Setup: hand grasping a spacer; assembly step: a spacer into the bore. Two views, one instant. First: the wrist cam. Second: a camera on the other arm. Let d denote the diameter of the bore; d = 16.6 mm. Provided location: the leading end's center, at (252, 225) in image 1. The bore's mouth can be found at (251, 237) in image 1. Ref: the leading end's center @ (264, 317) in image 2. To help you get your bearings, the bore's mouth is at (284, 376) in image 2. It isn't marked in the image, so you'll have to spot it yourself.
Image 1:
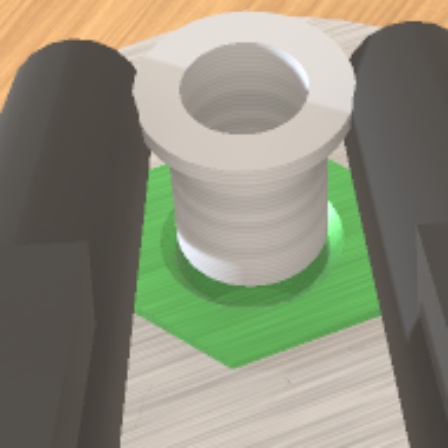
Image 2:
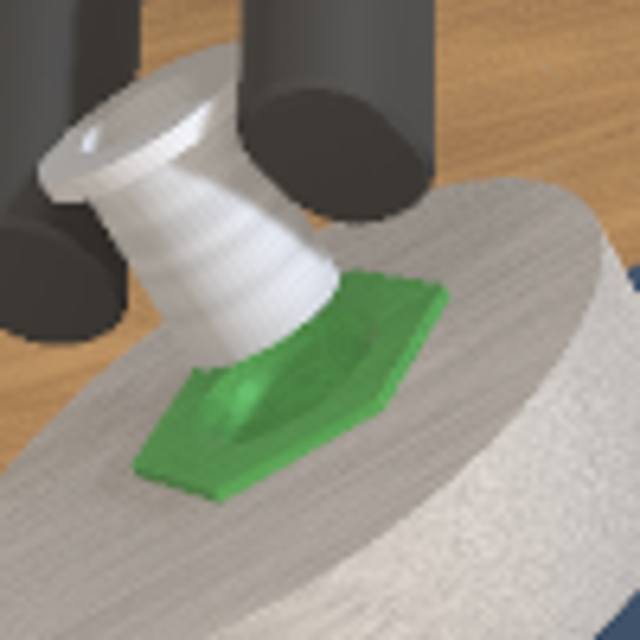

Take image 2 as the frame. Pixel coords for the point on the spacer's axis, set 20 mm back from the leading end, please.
(144, 116)
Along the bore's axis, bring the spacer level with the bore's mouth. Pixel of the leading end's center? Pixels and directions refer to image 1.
(253, 256)
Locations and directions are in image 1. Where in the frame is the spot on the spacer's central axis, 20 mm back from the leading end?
(244, 90)
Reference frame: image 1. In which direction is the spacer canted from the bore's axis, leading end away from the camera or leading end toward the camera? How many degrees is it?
Away, 4°
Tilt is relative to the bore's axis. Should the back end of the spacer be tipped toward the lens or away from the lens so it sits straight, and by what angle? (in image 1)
Away from the lens, 4°
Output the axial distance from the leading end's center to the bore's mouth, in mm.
4.7 mm
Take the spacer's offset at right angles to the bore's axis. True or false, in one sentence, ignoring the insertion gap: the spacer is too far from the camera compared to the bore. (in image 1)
False, it is not too far from the camera.
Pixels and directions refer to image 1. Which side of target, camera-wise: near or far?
Near.
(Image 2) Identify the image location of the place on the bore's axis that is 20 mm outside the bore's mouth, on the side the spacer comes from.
(162, 186)
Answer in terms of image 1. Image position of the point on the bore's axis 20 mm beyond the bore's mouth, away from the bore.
(244, 98)
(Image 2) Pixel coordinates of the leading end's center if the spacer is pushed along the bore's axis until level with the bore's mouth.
(291, 360)
